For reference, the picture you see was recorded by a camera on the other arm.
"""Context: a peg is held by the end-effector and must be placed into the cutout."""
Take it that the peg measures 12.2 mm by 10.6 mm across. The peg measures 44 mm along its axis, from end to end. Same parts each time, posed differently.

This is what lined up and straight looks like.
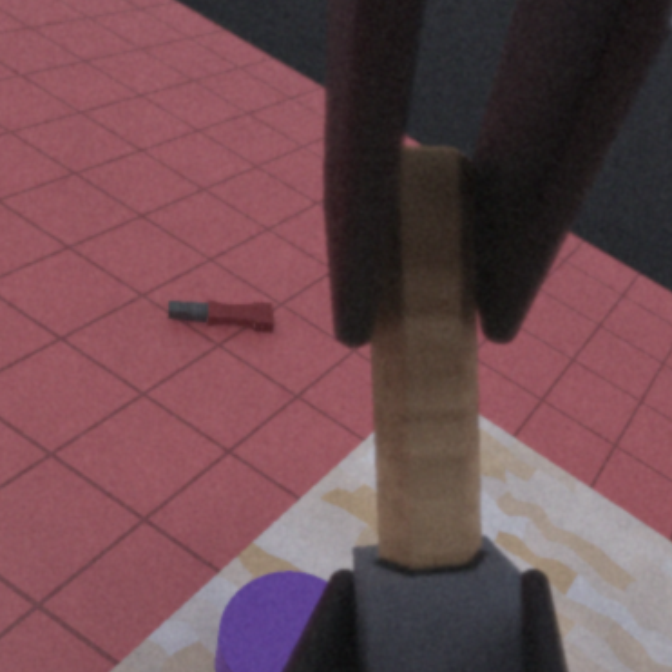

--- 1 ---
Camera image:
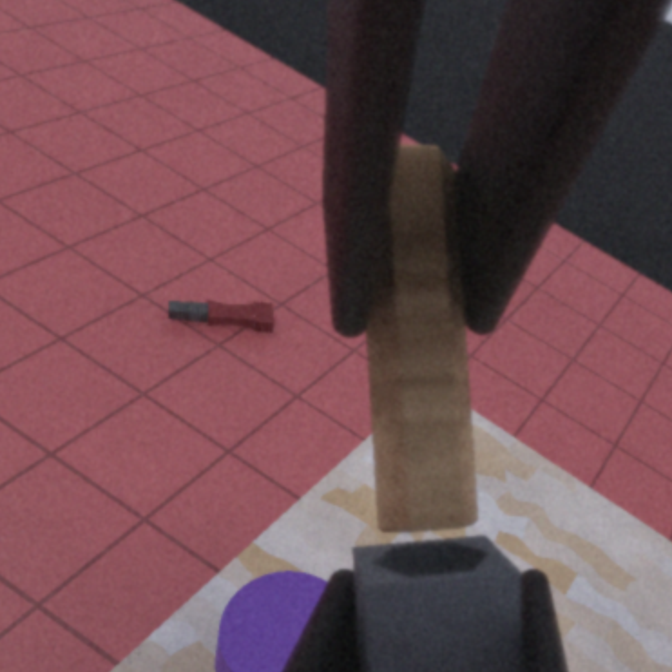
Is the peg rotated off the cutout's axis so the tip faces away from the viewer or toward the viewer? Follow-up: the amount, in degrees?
Toward, 11°

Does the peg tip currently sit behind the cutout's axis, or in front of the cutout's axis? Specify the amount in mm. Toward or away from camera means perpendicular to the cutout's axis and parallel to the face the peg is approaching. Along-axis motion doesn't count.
Behind, 1.9 mm

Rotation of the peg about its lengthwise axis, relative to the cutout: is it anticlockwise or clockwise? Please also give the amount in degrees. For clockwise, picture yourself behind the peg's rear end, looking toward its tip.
0°

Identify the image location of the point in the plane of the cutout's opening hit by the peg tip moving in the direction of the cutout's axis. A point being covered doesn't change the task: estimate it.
[430, 553]

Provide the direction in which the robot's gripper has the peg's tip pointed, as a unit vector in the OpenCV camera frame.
[0.07, 1.00, -0.05]

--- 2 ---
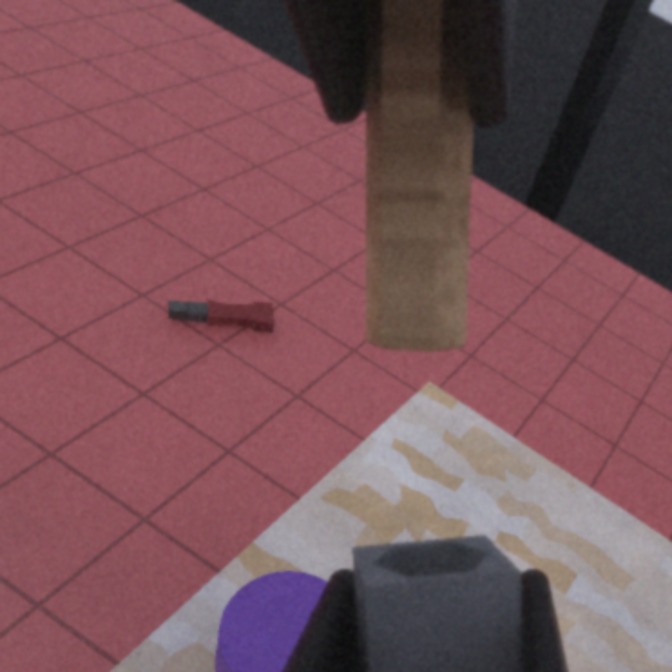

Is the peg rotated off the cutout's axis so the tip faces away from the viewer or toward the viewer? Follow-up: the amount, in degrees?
Away, 6°

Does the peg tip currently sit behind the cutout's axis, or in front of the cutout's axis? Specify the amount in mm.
Behind, 6.6 mm

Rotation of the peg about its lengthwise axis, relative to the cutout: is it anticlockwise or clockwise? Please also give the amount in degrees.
Clockwise, 20°

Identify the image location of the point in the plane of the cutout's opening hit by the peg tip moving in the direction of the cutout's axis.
[421, 542]

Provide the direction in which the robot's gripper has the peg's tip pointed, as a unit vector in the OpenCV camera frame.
[-0.04, 0.97, 0.24]
